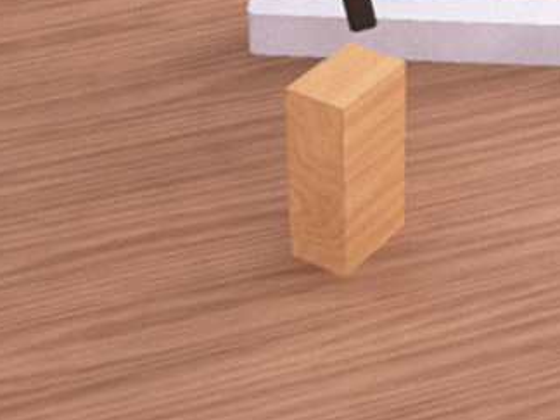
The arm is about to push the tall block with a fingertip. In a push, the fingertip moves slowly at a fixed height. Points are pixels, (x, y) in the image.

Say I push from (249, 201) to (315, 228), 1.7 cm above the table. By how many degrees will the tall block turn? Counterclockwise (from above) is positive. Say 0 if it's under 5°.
34
